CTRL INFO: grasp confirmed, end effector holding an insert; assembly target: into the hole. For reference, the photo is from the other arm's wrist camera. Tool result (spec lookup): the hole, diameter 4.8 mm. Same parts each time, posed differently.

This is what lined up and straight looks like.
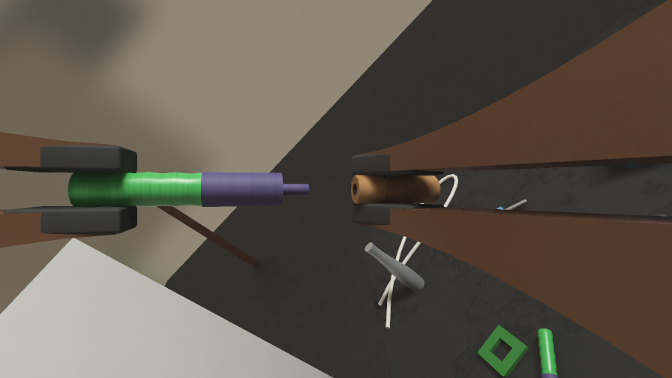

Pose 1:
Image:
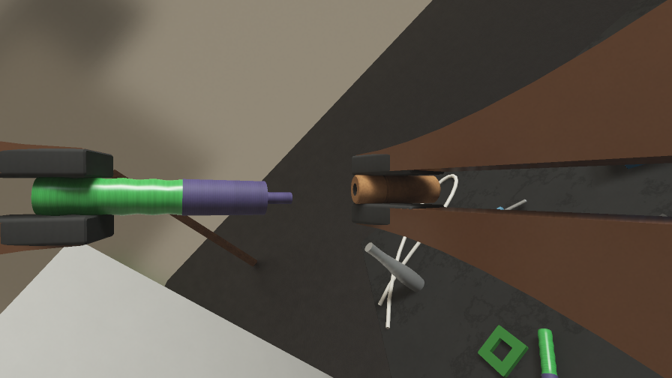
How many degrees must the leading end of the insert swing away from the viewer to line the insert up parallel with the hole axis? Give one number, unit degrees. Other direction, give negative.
-8.4
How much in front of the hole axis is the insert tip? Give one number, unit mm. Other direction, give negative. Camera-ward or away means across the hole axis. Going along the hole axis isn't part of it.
-1
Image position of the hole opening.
[354, 189]
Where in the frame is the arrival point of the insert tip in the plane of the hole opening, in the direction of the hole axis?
[354, 197]

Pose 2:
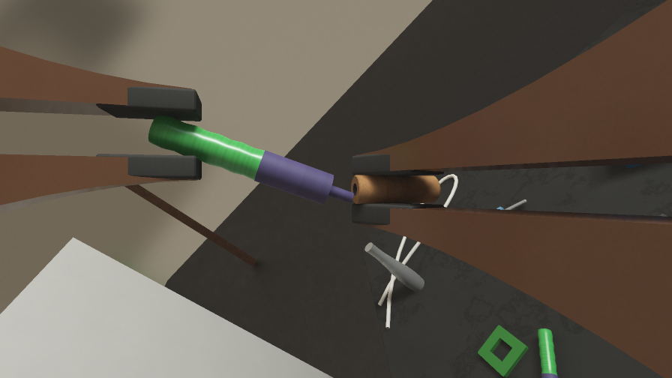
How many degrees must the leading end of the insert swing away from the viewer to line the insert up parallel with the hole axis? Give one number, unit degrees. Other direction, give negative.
4.4
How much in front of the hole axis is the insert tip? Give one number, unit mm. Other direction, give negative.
-1
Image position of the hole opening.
[354, 189]
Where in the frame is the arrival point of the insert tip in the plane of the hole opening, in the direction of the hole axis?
[353, 198]

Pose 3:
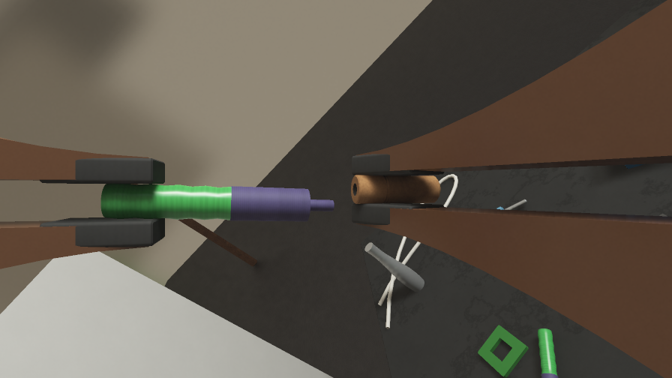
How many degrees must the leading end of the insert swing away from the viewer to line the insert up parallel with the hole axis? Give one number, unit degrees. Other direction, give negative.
-1.7
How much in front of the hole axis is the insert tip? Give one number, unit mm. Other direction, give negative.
0
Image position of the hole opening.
[354, 189]
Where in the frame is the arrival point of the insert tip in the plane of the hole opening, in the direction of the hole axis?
[355, 205]

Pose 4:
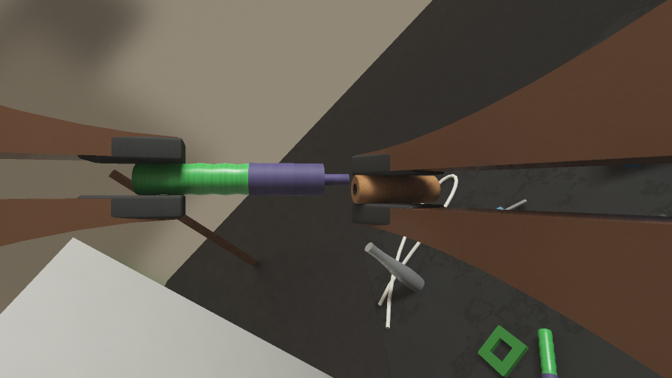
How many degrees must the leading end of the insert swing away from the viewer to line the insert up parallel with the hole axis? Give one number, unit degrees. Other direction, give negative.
5.6
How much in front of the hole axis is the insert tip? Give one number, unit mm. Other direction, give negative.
0
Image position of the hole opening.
[354, 189]
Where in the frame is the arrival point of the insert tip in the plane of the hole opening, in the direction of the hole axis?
[354, 179]

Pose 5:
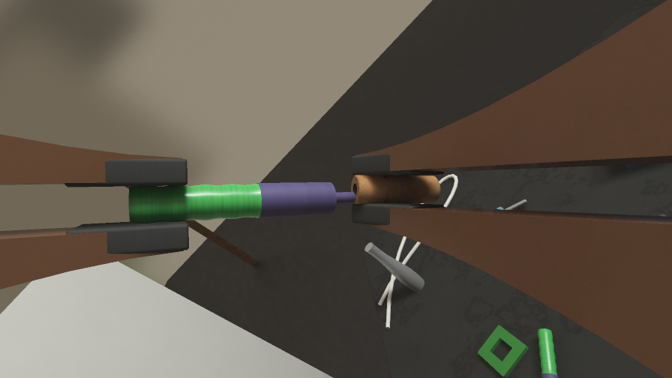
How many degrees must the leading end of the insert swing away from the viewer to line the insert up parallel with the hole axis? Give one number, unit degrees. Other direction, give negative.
-10.1
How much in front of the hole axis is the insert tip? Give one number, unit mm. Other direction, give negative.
-1
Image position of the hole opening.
[354, 189]
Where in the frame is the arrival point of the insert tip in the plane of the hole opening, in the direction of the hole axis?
[354, 197]

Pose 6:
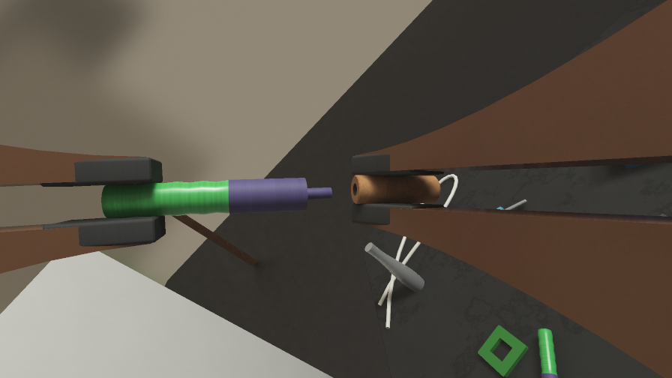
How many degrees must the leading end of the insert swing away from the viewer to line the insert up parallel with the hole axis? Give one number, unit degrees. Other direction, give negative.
0.5
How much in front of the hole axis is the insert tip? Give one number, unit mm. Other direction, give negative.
0
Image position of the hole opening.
[354, 189]
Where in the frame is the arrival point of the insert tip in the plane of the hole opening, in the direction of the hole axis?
[354, 193]
